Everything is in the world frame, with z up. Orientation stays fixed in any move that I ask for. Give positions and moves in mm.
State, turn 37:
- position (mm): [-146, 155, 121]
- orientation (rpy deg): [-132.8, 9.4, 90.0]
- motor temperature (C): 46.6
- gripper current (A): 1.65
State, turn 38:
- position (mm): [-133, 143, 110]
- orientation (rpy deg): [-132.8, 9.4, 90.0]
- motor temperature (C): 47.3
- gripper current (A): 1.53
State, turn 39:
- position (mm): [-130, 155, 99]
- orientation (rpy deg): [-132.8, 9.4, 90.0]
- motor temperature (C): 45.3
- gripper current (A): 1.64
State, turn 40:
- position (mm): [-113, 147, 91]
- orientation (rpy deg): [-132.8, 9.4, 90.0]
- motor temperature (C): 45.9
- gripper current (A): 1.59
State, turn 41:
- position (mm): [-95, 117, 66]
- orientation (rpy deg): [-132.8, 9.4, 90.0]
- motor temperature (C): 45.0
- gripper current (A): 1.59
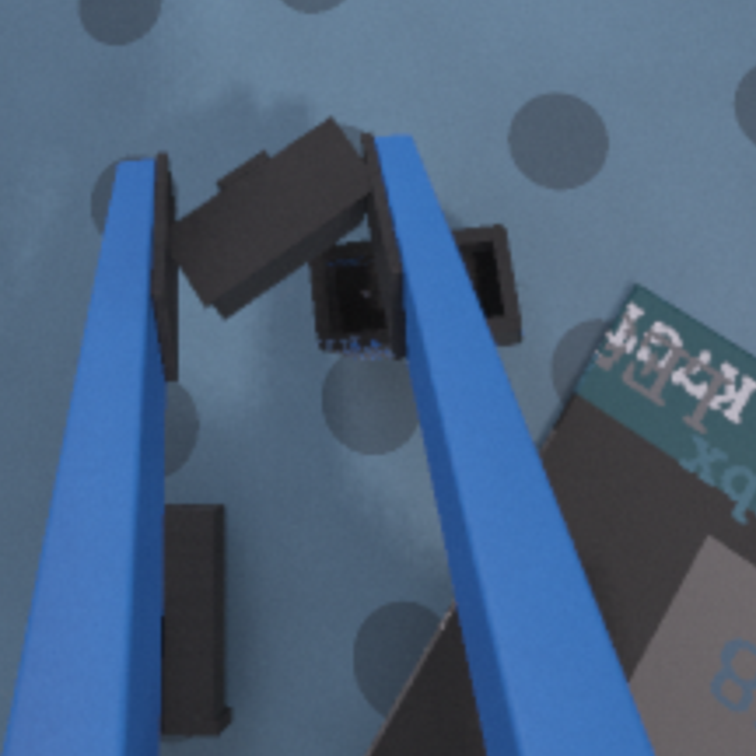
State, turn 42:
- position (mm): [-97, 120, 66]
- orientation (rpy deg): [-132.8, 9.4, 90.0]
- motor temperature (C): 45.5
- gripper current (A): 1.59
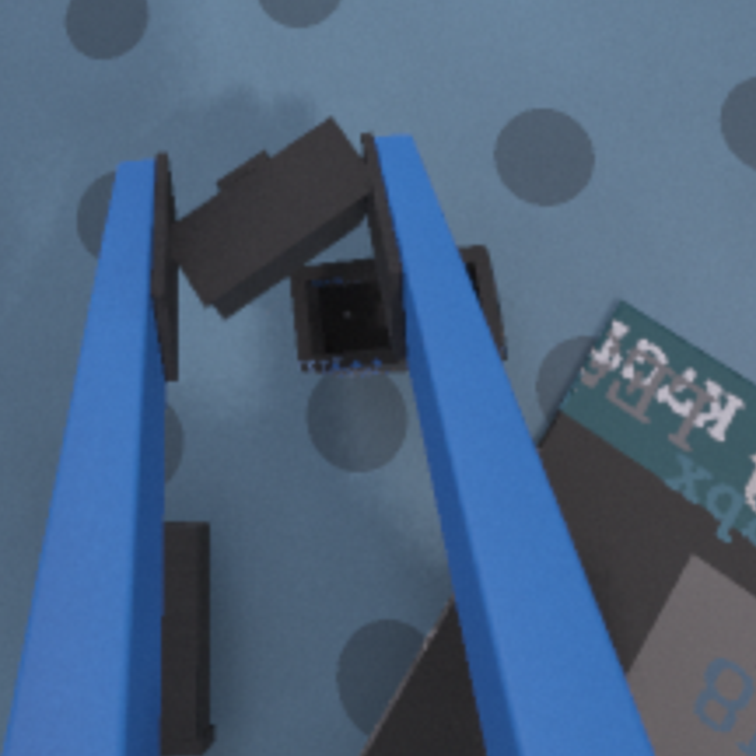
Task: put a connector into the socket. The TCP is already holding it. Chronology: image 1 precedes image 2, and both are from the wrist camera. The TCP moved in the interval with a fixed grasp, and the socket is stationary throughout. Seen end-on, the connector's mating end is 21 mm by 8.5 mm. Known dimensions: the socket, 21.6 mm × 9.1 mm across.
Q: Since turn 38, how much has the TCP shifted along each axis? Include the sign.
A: [36, -23, -44]
